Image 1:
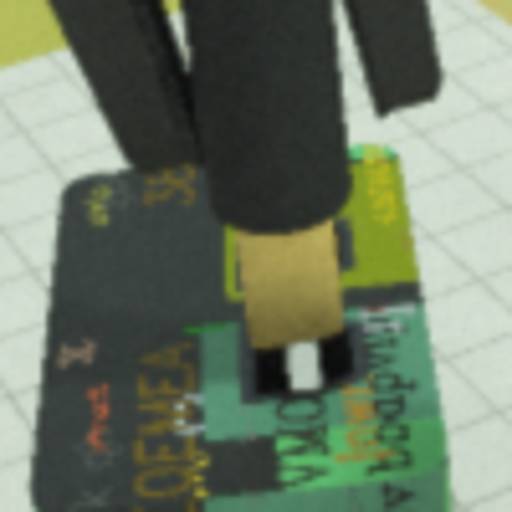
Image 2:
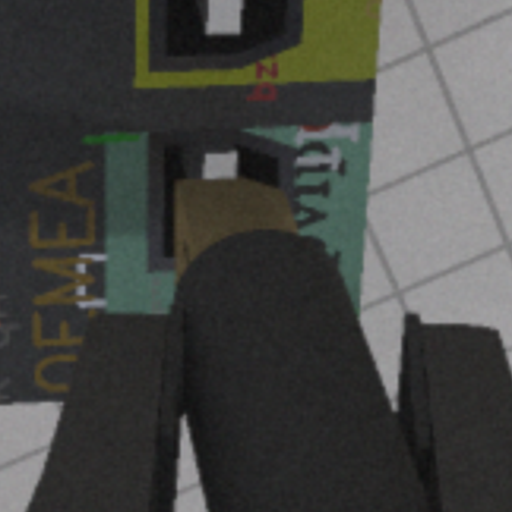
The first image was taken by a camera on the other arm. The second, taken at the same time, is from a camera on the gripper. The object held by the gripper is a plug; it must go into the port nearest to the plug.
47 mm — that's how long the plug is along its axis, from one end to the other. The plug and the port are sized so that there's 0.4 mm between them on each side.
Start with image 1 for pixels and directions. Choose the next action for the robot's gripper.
It's lined up and straight, so slide it straight in.
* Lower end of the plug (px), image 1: [296, 315]
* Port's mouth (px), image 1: [302, 356]
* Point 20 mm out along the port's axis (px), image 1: [276, 143]
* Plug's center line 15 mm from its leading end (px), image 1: [276, 155]
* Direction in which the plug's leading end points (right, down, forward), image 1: [0.11, 0.85, 0.51]
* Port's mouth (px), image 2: [221, 200]
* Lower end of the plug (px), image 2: [228, 228]
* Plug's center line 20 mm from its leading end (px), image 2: [277, 389]
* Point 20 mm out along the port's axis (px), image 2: [268, 352]
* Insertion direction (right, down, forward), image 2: [-0.15, -0.56, 0.82]
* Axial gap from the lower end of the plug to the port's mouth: 4 mm
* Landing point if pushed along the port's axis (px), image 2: [219, 200]
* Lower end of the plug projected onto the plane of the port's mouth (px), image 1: [301, 356]
